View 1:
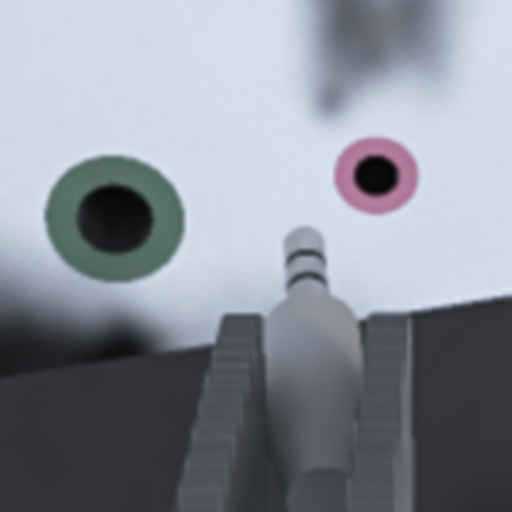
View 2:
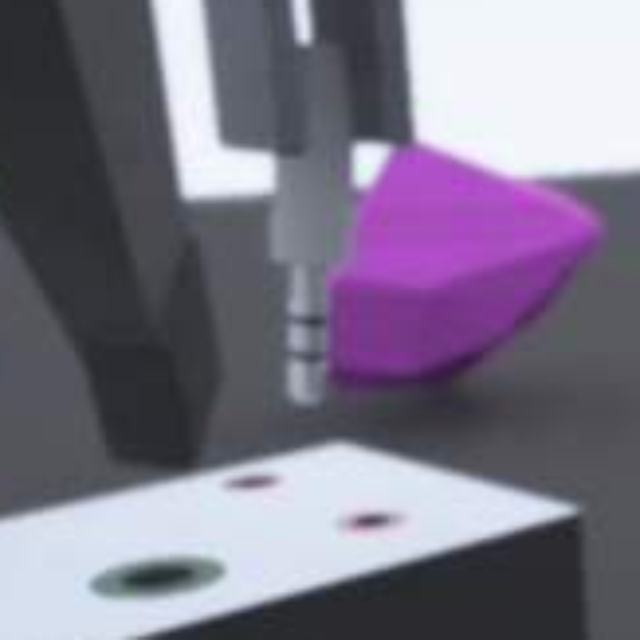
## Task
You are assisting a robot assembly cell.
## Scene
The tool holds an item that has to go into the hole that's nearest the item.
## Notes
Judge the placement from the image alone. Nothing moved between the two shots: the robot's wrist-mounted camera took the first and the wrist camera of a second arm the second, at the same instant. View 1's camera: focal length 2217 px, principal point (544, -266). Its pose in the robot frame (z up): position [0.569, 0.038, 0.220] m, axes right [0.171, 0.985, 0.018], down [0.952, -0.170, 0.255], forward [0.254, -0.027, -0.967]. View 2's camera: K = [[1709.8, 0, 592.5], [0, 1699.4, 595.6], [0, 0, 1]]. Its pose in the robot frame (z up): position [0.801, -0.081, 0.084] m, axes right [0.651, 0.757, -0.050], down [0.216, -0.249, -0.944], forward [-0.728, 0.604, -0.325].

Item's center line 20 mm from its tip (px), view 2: (313, 197)
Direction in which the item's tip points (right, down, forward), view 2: [-0.09, 0.94, 0.32]
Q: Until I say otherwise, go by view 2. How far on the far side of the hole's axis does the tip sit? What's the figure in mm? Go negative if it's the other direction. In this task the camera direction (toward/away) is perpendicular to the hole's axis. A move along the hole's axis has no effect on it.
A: -1.3
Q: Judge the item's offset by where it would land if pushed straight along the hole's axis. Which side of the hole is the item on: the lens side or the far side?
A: the lens side
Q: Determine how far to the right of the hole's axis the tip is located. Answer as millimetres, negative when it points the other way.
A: -5.3
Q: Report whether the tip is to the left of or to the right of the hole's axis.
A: Left
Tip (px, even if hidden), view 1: (303, 240)
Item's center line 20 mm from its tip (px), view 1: (313, 378)
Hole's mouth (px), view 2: (371, 521)
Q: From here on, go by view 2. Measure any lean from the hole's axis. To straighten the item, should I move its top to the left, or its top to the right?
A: Top to the left
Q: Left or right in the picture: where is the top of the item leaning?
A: Right
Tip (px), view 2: (306, 399)
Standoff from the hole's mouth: 13.6 mm
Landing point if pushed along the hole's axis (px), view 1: (316, 169)
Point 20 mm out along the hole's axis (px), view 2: (352, 330)
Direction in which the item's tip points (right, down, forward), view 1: [-0.14, -0.31, 0.94]
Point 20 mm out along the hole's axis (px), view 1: (362, 284)
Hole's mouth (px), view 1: (376, 175)
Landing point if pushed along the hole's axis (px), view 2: (319, 529)
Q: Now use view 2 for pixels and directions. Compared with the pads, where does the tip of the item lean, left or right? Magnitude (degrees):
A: 7° left
